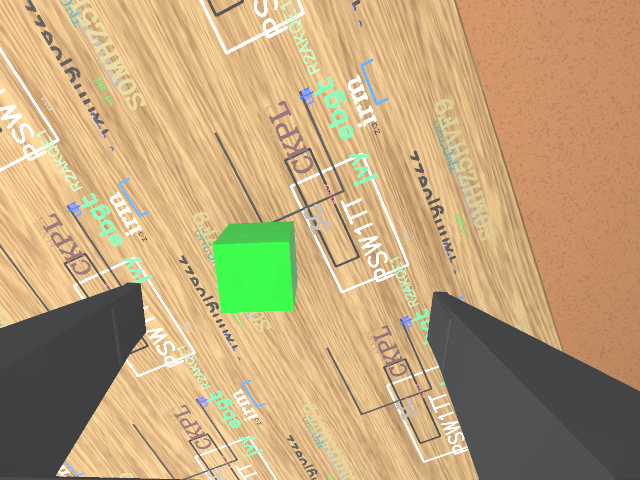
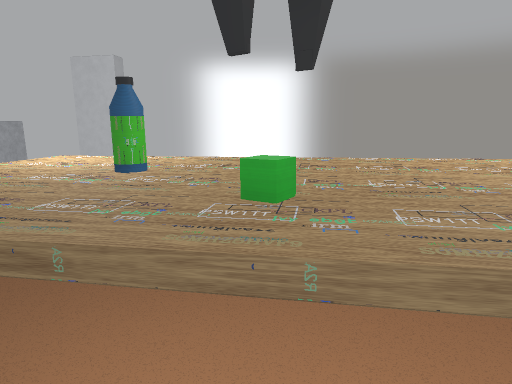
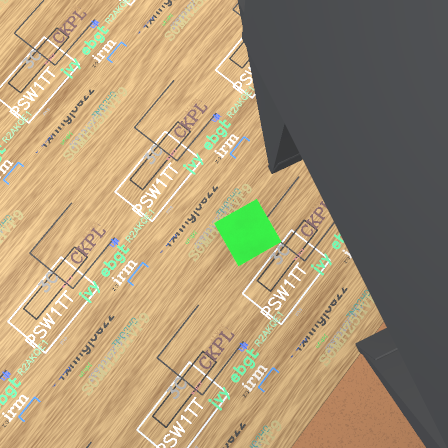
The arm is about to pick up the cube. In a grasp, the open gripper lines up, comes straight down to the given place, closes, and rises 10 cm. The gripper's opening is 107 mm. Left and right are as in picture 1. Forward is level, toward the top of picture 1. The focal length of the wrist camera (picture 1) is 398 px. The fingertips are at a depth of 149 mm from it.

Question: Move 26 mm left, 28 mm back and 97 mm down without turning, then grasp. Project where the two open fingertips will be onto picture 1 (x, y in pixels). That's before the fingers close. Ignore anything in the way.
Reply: [173, 274] and [344, 279]

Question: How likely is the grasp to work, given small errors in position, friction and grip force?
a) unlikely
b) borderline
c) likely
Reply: b

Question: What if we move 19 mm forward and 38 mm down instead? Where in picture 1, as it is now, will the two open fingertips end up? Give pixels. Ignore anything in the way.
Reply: [173, 229] and [411, 236]

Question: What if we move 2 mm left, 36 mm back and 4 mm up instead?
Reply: [147, 395] and [419, 402]

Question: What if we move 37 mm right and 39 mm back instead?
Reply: [248, 394] and [511, 401]

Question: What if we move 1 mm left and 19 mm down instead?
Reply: [160, 286] and [415, 294]
